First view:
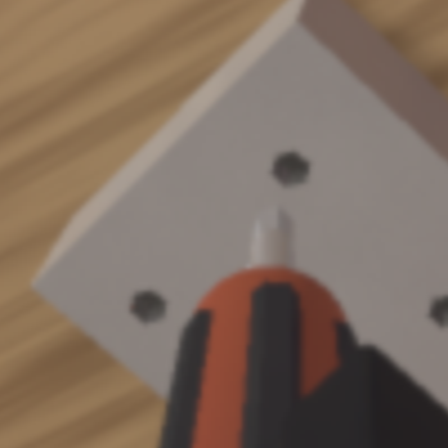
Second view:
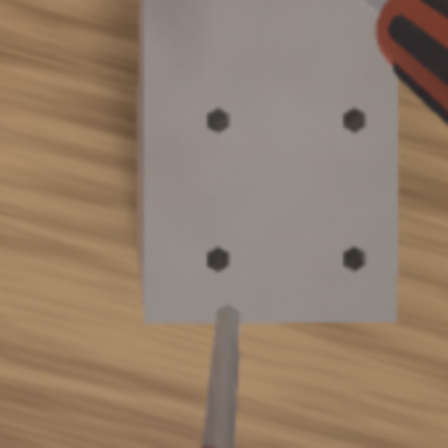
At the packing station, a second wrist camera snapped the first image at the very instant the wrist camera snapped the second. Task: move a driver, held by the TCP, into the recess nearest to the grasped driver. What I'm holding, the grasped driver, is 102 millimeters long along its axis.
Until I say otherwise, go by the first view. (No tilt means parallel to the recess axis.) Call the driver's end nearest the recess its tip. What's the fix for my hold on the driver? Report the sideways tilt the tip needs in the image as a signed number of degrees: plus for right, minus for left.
3.7°

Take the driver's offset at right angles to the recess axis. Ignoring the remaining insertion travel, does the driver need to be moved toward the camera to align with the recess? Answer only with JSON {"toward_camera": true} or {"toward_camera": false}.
{"toward_camera": false}

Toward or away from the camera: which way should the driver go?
Away from the camera

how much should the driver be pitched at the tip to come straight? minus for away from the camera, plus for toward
+10.1°

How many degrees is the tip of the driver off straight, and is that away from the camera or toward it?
10.1°, away from the camera

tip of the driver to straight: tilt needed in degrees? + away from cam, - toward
-10.1°
